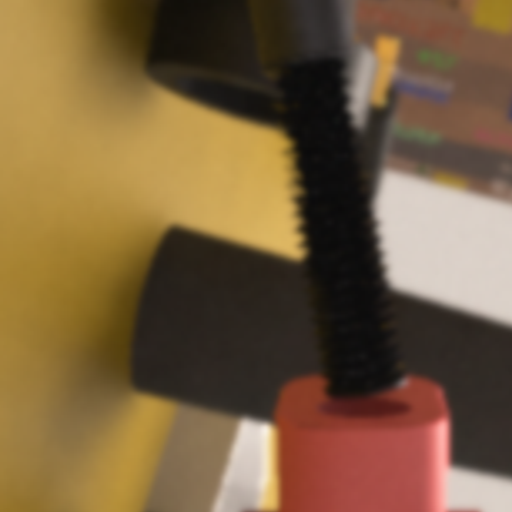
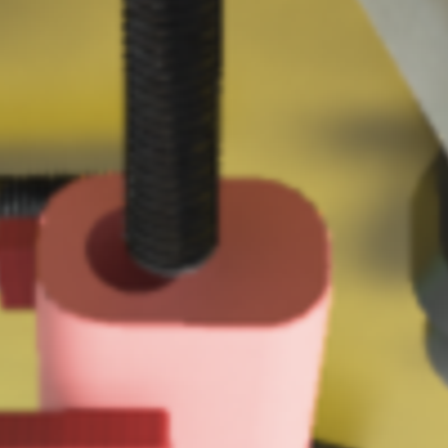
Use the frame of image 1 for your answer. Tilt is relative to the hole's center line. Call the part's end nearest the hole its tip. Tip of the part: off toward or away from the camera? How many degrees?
Away, 1.9°

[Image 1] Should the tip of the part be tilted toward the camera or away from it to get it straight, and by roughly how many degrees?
Toward the camera, 1.9°

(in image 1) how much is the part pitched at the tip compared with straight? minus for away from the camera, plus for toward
-1.9°

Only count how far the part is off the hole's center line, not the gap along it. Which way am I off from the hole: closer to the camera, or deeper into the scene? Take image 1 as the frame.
Deeper into the scene.

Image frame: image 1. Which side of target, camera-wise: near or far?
Far.

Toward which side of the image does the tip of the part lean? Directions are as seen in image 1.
Right
